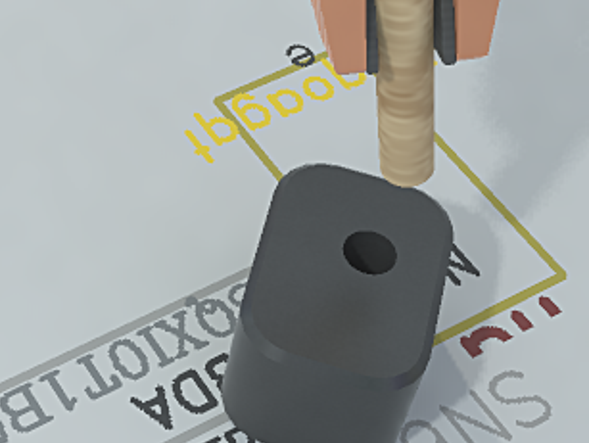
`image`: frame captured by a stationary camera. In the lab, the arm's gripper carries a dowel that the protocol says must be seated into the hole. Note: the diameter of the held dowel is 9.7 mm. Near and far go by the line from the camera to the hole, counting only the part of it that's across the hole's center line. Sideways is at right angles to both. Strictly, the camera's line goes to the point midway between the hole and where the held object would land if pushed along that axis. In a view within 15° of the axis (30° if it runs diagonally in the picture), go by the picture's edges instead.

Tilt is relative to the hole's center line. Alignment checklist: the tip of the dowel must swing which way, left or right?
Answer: left
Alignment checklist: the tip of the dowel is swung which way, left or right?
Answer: right
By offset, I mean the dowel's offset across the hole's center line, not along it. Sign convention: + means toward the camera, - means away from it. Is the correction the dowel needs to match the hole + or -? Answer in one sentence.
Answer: The correction is +.
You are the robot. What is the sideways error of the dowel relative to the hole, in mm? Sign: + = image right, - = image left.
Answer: +1.6 mm
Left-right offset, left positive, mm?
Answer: -1.6 mm
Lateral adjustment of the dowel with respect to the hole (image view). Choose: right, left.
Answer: Left
